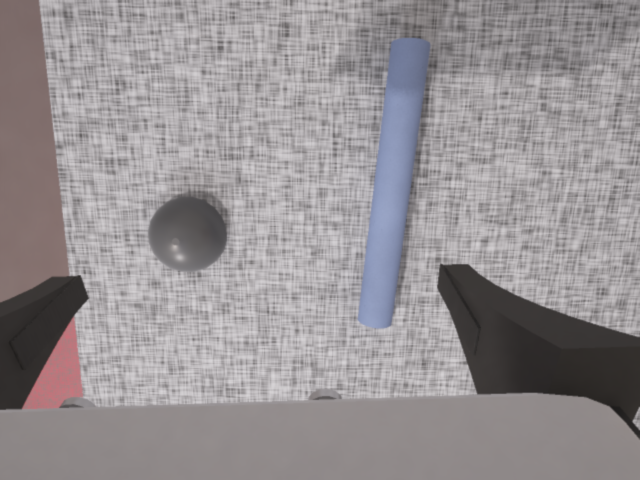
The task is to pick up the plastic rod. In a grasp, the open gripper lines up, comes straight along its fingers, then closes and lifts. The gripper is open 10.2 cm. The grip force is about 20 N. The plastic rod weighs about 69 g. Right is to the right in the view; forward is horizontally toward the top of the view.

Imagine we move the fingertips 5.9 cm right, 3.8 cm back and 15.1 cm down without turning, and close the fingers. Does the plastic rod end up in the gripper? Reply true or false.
true

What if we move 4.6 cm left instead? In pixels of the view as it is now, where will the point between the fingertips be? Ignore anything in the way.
(103, 281)

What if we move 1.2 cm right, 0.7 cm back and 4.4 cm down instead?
(307, 264)

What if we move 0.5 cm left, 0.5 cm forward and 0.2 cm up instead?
(241, 265)

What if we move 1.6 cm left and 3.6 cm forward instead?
(200, 155)

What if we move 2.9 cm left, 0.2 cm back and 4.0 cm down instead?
(200, 255)

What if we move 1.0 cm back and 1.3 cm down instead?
(268, 298)

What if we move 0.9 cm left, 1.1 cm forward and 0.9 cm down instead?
(237, 237)

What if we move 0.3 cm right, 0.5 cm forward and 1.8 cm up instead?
(263, 282)
